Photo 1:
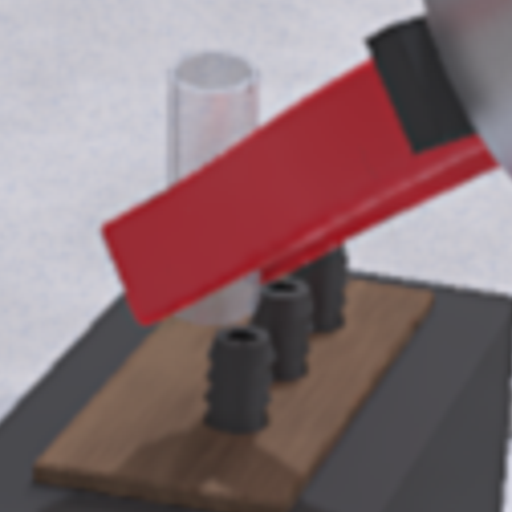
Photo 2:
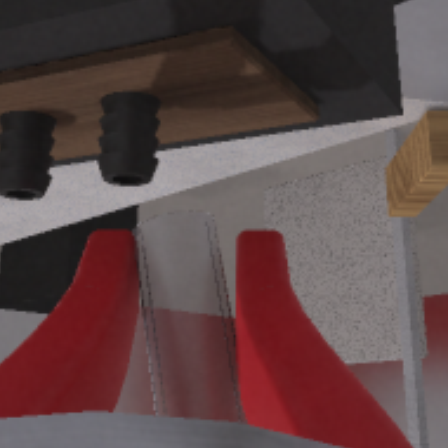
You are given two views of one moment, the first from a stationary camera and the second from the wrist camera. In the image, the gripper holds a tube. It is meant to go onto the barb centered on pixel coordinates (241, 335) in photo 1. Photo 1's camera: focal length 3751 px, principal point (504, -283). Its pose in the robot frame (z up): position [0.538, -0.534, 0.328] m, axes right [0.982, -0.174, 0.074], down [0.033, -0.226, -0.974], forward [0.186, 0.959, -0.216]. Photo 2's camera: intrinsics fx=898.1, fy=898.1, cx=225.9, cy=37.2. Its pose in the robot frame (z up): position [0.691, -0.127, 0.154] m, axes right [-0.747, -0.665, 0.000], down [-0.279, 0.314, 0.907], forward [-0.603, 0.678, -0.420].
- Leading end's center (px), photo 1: (212, 301)
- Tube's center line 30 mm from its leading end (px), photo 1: (213, 124)
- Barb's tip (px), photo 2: (127, 179)
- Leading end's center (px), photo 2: (173, 225)
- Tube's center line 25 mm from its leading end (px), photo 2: (198, 388)
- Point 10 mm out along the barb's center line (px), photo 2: (124, 240)
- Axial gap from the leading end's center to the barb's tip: 7.7 mm
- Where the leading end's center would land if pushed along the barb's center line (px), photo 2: (175, 178)
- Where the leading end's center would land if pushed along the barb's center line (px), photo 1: (209, 350)

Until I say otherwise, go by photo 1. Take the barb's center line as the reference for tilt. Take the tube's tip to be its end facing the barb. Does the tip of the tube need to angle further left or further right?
Further left

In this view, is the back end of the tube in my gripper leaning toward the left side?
Yes

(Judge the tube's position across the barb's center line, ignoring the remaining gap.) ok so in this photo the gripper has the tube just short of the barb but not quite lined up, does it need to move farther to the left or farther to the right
farther to the right

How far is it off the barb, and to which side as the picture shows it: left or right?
4.7 mm to the left

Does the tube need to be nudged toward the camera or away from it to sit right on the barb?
Away from it

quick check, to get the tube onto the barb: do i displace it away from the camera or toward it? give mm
away from the camera, 6.4 mm

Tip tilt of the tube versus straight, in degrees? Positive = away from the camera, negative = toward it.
+11°

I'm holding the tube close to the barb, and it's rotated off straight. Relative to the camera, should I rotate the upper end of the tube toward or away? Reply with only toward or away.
away

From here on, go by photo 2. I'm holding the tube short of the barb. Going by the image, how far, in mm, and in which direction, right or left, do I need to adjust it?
7.8 mm, left

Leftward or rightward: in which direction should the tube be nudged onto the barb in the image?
Leftward
